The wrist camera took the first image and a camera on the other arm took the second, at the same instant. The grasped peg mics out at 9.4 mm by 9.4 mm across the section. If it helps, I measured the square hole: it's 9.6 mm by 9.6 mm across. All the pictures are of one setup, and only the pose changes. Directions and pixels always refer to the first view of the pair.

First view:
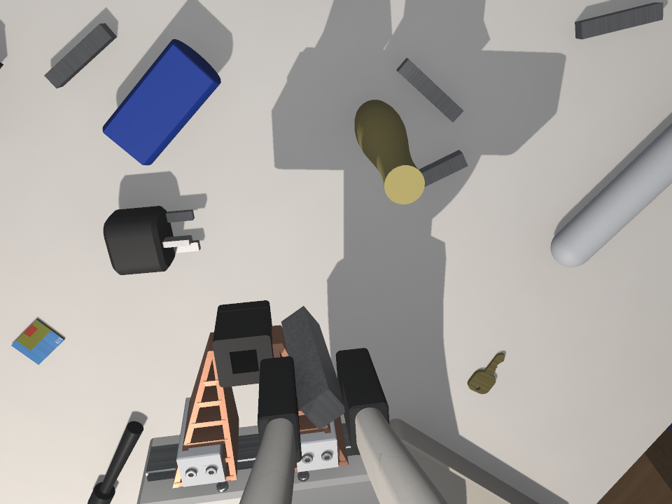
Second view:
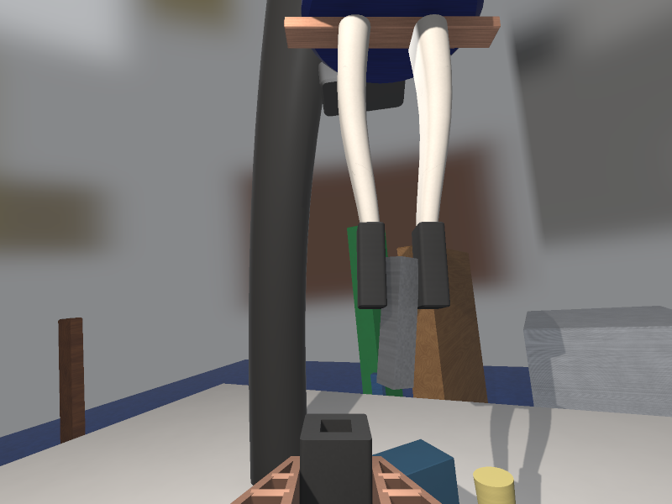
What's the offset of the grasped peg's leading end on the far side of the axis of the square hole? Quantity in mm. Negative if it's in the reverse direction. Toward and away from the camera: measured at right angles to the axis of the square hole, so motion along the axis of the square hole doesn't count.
-19.8
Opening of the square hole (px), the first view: (244, 361)
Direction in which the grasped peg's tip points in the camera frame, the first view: [-0.19, -0.38, 0.90]

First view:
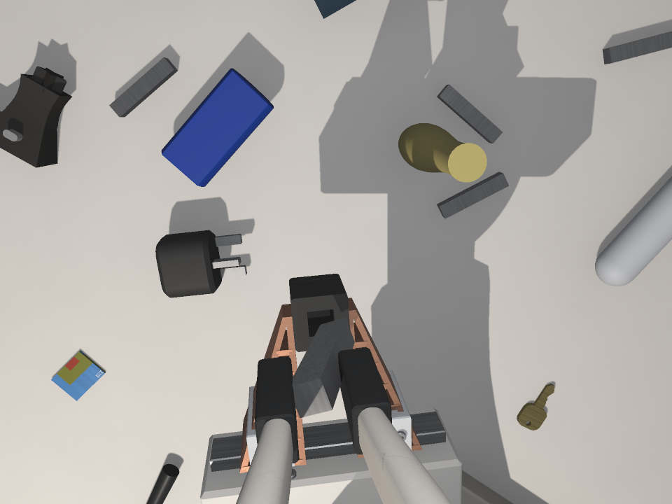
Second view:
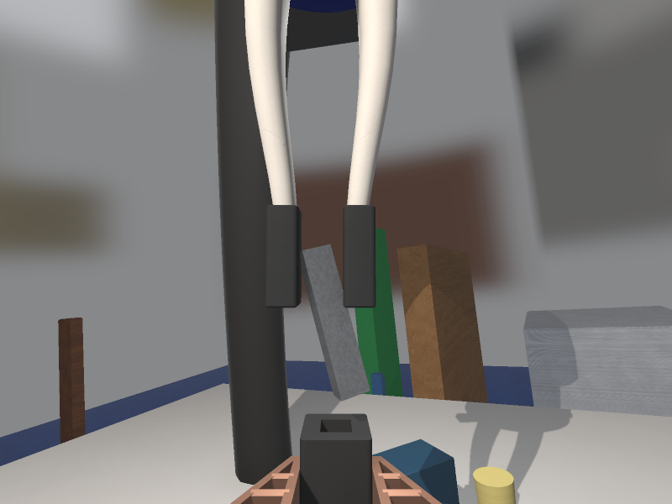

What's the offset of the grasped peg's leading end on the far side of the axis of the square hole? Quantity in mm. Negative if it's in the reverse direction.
1.2
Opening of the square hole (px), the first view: (321, 323)
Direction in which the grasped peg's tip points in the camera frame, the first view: [0.16, -0.23, 0.96]
